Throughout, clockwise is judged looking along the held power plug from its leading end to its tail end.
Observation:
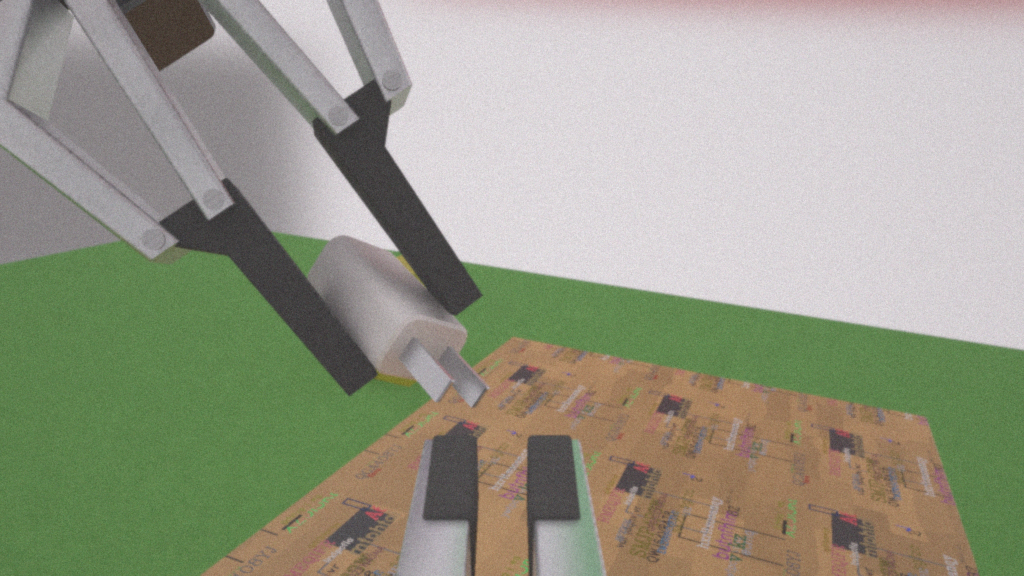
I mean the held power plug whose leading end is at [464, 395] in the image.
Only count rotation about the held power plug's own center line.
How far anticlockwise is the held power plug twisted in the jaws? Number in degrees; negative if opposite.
28
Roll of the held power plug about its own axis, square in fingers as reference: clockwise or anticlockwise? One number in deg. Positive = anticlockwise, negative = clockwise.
28
